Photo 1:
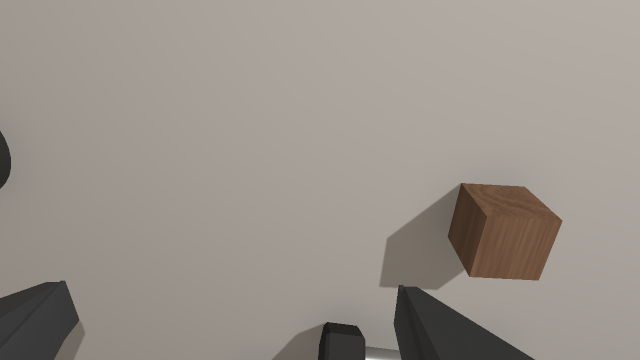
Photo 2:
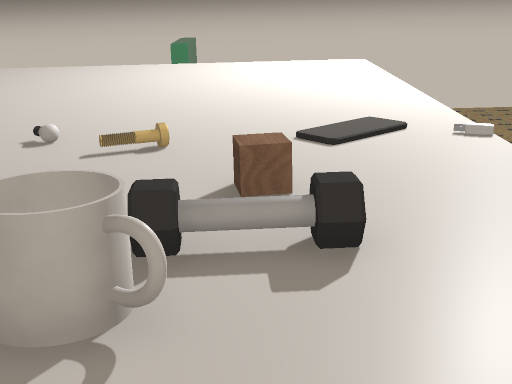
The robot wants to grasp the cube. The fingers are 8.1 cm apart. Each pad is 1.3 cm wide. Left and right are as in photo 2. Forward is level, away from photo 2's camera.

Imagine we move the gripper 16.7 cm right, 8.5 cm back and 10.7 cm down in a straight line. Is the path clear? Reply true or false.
true
